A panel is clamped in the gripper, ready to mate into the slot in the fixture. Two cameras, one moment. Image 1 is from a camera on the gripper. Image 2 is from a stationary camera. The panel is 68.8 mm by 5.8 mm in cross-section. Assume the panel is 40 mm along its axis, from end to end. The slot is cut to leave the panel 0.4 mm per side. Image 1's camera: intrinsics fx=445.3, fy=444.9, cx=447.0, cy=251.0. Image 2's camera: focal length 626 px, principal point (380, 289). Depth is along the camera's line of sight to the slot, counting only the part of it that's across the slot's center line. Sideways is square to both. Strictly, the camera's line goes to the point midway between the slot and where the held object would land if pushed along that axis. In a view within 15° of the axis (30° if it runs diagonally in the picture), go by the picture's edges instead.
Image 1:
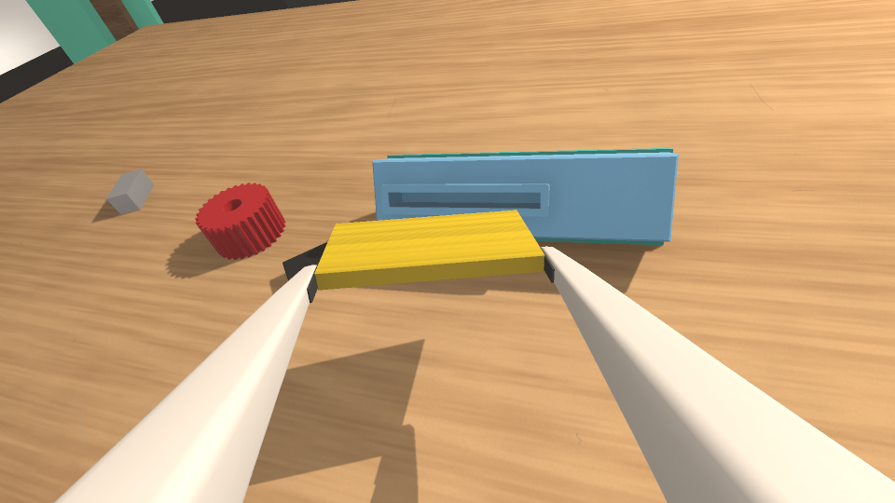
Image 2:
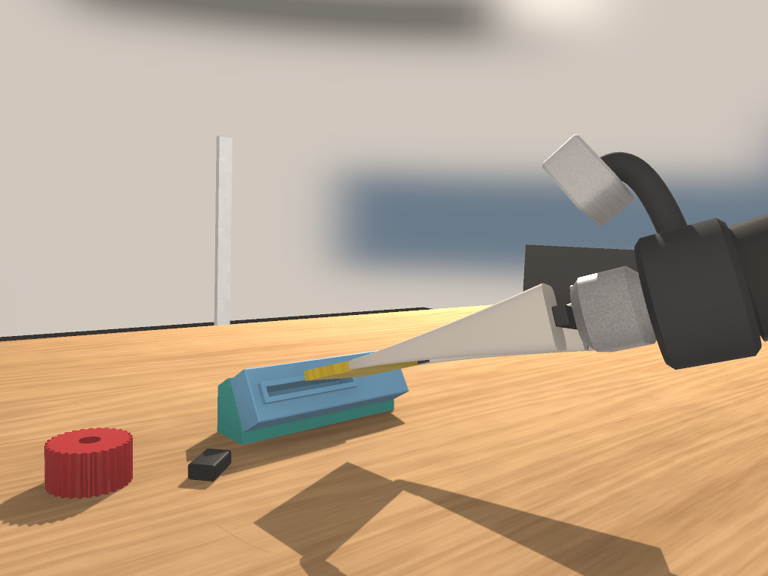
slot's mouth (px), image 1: (460, 200)
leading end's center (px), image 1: (427, 223)
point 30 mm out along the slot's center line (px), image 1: (440, 210)
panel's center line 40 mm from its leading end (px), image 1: (431, 272)
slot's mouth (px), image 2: (312, 383)
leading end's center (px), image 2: (336, 374)
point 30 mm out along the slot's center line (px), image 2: (337, 367)
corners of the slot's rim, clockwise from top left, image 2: (266, 386), (351, 372), (354, 381), (269, 396)
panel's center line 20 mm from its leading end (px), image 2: (363, 367)
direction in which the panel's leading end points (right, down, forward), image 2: [-0.86, 0.24, 0.44]
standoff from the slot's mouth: 33 mm
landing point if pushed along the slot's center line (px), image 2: (309, 391)
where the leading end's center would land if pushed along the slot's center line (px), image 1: (451, 210)
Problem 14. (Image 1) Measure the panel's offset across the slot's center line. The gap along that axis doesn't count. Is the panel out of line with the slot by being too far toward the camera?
No
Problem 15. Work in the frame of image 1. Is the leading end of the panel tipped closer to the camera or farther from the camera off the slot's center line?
farther
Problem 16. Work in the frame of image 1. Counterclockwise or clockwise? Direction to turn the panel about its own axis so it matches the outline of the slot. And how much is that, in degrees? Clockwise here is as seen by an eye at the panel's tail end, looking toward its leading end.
0°
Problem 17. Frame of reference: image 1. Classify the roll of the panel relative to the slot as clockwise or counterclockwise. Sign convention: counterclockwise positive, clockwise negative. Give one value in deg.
0
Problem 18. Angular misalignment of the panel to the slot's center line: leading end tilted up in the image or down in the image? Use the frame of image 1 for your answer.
up
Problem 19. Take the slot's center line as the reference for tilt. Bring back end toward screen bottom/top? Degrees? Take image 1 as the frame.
Toward screen top, 19°
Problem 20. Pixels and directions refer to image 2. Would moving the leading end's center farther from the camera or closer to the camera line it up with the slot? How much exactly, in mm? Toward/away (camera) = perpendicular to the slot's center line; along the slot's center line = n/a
farther, 6 mm
